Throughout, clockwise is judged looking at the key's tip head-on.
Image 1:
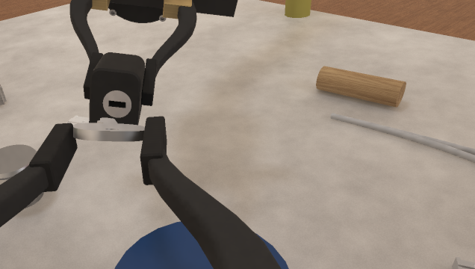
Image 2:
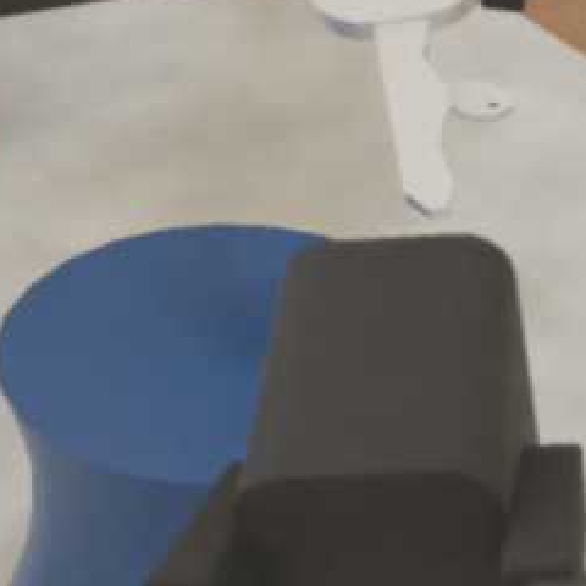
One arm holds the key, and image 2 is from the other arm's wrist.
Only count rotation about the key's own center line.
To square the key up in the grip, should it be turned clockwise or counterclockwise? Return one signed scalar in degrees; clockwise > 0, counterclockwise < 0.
+7
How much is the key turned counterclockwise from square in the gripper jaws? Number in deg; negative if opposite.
+7
